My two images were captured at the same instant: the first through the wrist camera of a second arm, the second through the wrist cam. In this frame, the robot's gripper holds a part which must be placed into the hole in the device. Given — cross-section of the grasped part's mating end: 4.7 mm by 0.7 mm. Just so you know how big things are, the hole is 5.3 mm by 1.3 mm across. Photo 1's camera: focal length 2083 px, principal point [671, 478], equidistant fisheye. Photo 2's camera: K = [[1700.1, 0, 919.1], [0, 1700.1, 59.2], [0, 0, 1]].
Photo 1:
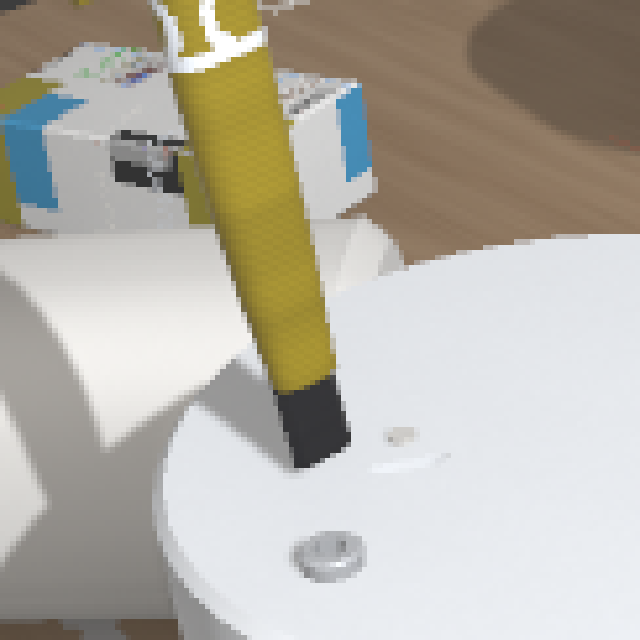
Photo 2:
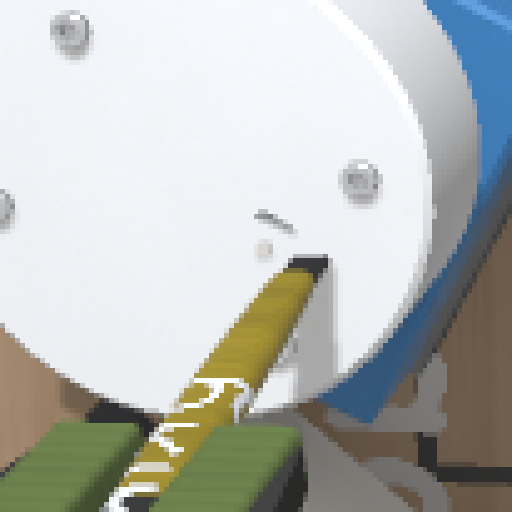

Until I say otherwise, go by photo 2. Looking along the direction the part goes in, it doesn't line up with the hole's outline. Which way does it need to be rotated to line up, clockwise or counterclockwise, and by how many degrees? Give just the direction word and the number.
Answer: clockwise 29
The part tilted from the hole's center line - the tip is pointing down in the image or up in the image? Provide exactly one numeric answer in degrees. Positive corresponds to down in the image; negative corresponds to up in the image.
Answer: -7
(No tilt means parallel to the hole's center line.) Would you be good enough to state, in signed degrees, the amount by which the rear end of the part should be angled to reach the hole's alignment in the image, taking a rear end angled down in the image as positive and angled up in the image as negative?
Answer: -7°
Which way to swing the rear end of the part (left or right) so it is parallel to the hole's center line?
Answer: Left
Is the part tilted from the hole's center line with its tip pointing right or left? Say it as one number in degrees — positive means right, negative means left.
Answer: -2
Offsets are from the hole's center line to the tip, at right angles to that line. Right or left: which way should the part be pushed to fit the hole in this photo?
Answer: It should be pushed to the left.
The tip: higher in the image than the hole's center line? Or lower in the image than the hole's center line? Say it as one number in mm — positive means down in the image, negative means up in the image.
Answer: +3.7
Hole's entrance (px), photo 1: [409, 464]
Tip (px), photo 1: [326, 456]
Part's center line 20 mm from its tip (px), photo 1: [250, 180]
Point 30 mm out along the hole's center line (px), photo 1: [348, 41]
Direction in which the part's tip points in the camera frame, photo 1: [0.17, 0.86, 0.49]
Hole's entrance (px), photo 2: [276, 223]
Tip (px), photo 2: [311, 257]
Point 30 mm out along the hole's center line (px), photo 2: [156, 330]
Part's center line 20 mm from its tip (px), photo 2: [249, 350]
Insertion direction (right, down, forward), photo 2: [0.02, -0.25, 0.97]
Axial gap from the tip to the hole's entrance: 1.0 mm
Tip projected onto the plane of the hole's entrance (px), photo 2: [314, 254]
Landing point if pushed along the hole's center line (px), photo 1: [329, 468]
